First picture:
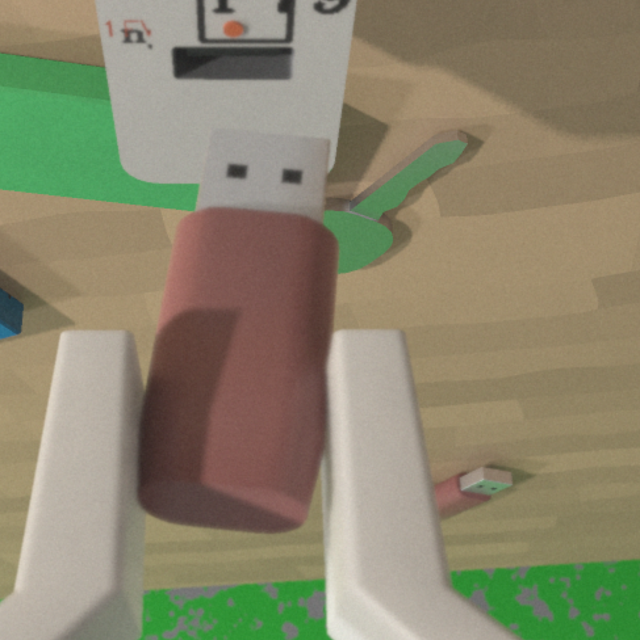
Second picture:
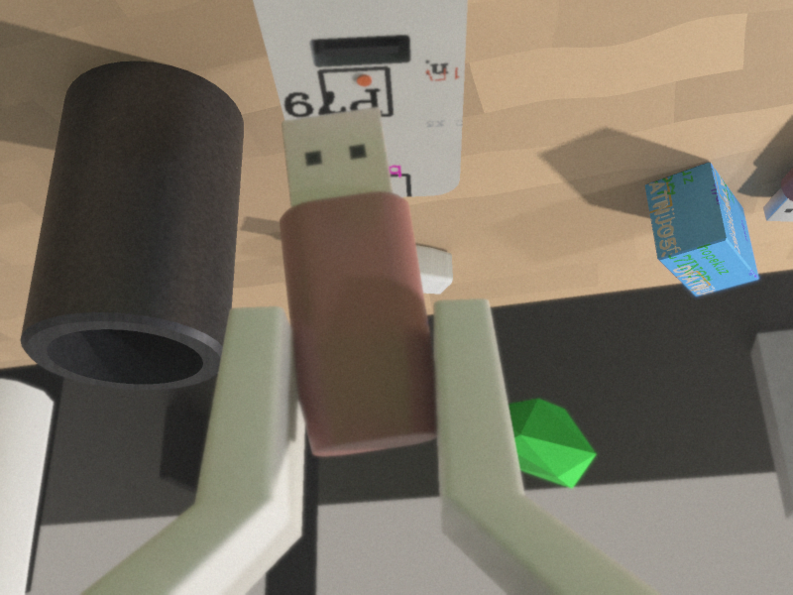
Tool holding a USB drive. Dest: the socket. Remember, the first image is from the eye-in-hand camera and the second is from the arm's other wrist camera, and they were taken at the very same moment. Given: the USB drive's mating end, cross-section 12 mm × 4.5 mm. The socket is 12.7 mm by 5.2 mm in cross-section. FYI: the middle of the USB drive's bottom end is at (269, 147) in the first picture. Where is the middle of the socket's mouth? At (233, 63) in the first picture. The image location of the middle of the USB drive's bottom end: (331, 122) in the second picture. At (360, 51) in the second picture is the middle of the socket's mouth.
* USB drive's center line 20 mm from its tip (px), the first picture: (248, 307)
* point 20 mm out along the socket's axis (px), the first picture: (233, 225)
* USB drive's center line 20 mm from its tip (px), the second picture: (352, 274)
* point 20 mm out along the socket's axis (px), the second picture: (361, 183)
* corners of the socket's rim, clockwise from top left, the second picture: (308, 39), (409, 34), (411, 62), (314, 67)
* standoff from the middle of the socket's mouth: 10.9 mm
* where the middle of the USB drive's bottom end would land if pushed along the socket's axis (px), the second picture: (333, 53)
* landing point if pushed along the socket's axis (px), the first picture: (267, 62)
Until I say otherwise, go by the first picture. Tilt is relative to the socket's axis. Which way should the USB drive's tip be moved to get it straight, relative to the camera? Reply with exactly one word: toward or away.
toward
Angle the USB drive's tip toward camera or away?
toward
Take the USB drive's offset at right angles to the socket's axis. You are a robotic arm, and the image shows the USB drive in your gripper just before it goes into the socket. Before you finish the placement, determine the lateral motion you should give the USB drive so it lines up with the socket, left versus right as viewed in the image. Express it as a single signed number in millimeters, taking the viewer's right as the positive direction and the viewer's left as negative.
-3.6 mm
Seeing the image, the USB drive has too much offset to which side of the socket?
The right
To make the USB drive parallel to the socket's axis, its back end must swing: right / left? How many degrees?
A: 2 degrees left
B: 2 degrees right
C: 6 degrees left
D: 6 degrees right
D
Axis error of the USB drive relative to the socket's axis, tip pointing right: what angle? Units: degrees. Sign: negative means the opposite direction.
6
